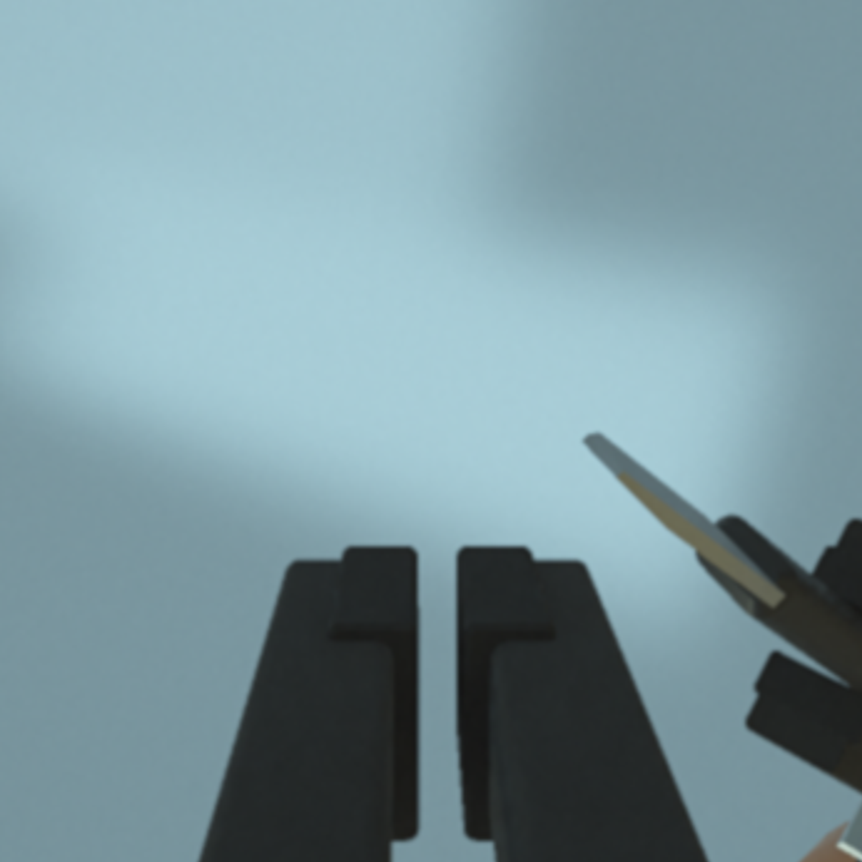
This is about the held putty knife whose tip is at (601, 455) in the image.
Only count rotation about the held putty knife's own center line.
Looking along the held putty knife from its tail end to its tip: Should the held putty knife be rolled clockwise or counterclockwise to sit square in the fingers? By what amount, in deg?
18° clockwise
